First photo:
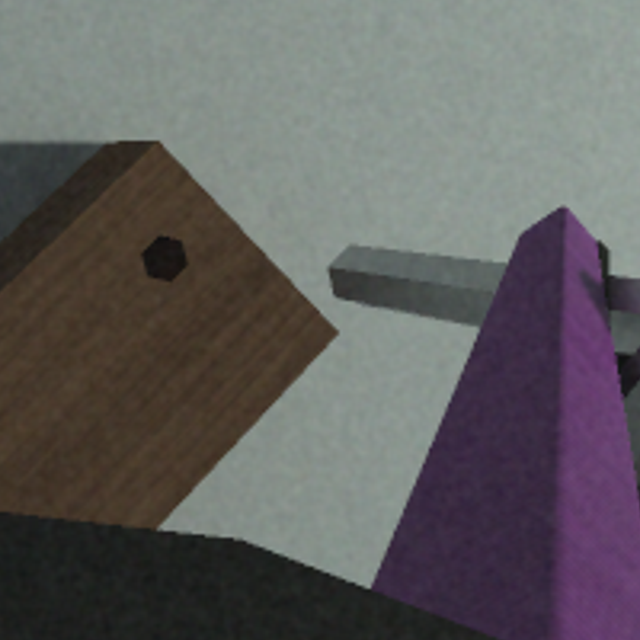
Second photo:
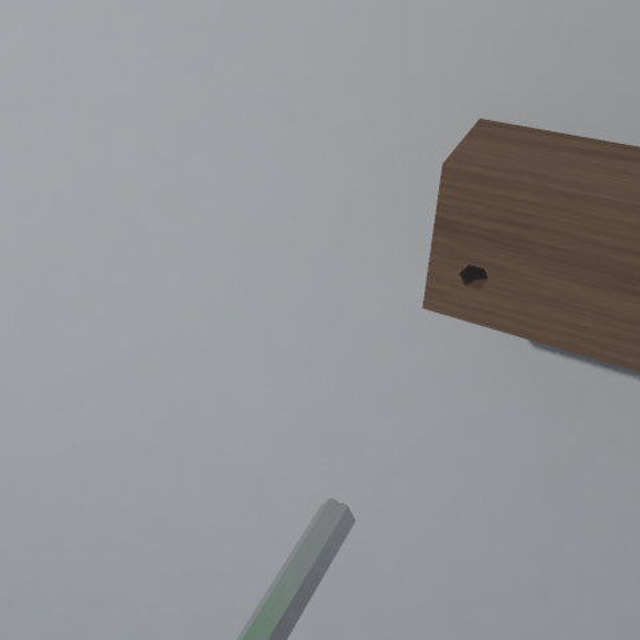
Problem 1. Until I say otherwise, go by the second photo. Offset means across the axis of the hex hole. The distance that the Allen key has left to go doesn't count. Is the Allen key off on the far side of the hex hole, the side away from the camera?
Yes
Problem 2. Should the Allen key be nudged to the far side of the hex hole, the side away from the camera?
No
